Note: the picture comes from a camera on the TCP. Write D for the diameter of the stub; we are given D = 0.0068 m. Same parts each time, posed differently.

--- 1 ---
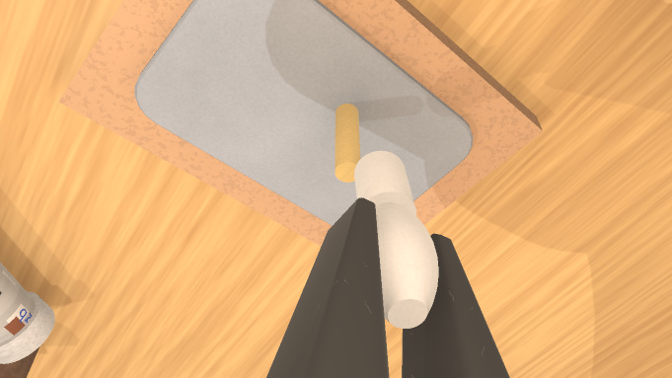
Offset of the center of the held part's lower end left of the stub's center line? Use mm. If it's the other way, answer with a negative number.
-8
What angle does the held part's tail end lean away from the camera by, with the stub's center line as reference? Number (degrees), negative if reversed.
-9.1

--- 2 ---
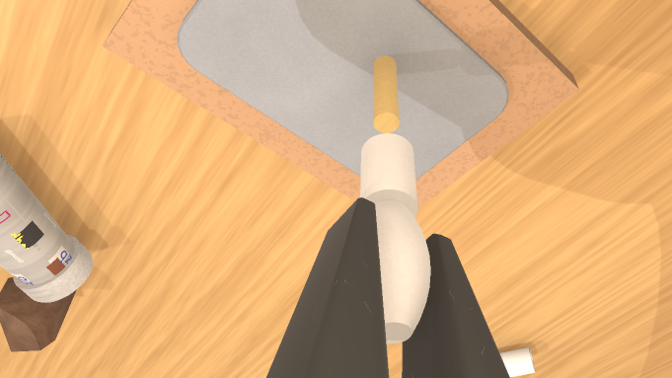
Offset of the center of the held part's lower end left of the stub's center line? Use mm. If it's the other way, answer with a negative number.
0
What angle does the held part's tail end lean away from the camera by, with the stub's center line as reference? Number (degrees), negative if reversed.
0.0

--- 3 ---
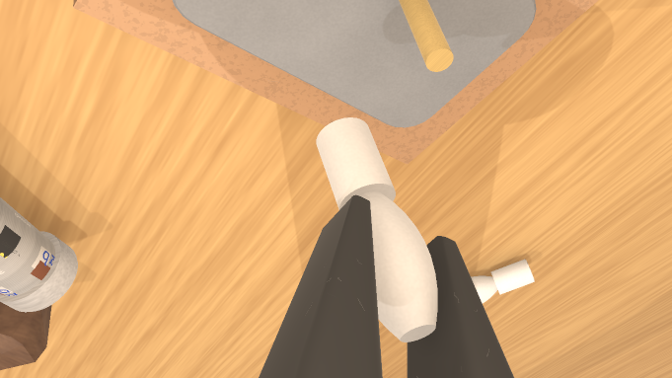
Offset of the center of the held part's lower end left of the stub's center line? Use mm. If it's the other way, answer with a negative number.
27
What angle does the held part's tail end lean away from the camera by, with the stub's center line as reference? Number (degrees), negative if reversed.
4.8

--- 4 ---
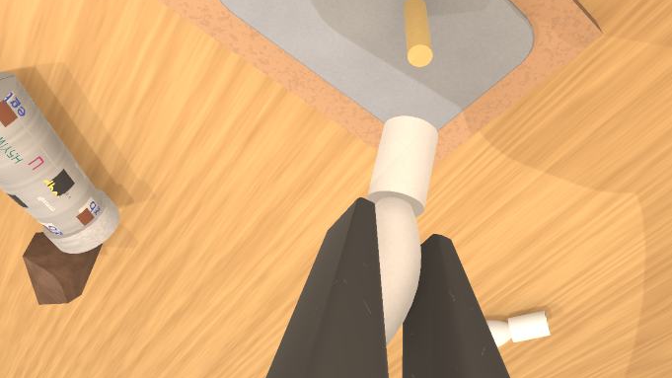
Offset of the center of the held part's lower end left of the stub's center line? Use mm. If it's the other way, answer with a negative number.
4
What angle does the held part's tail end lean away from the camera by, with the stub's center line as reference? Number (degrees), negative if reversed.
17.7

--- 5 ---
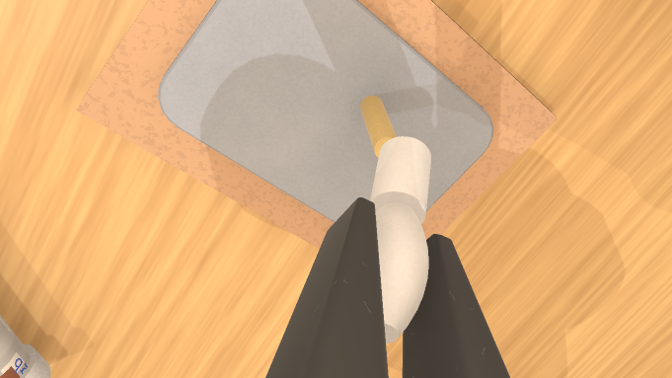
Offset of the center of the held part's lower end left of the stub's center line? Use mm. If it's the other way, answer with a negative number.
-4
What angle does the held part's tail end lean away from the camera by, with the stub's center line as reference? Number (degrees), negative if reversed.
6.2

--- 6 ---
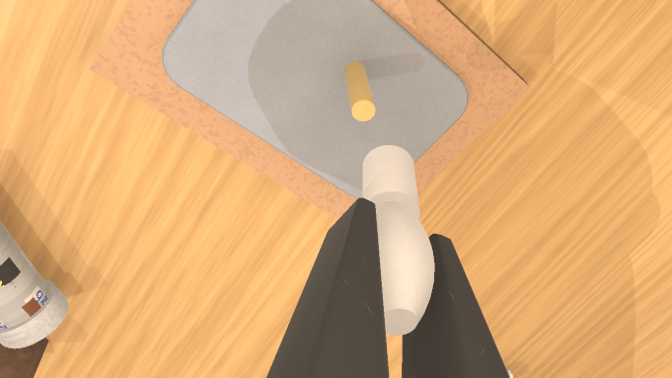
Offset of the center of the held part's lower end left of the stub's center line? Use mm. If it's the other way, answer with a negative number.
-3
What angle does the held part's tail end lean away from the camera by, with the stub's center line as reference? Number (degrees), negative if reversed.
0.0

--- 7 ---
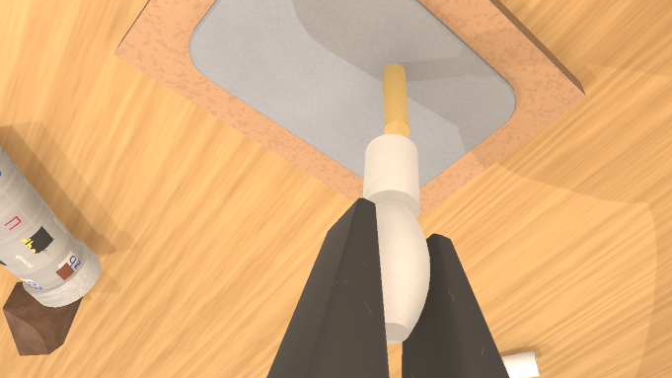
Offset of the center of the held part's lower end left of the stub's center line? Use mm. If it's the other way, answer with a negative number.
2
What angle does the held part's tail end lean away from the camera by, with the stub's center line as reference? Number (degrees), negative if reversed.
-0.2

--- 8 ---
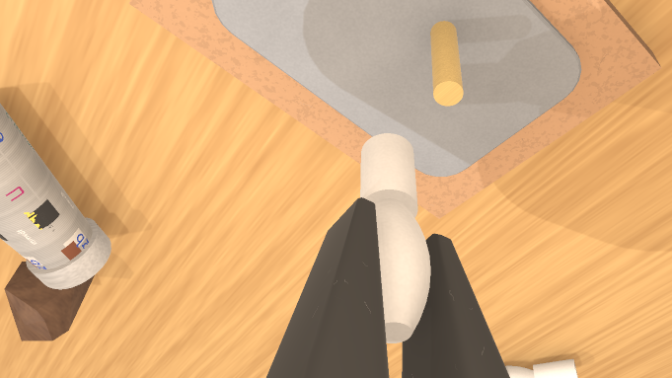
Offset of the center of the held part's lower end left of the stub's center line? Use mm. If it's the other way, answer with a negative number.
15
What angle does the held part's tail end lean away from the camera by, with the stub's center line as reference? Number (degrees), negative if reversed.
0.5
